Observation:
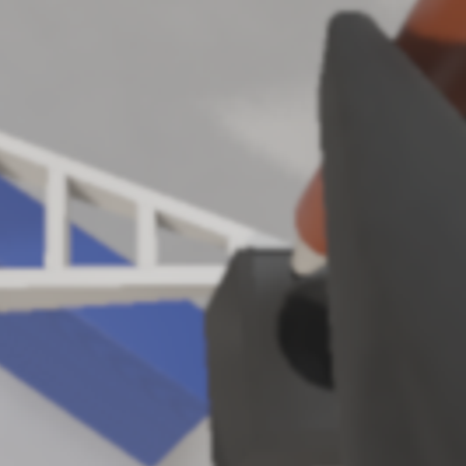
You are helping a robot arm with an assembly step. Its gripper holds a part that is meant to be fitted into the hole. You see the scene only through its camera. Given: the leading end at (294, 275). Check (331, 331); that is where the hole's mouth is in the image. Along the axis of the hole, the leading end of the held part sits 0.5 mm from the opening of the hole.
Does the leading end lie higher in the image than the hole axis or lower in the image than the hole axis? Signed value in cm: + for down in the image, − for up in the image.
-0.92

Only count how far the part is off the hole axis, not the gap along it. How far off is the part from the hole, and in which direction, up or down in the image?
9.2 mm up

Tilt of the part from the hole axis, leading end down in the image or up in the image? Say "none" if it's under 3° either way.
none
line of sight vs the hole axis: 22°

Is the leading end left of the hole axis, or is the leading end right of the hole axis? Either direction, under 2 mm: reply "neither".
left

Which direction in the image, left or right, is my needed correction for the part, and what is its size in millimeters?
Right, 5.9 mm
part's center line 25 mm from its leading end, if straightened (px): (329, 222)
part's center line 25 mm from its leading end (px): (329, 225)
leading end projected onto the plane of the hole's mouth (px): (294, 276)
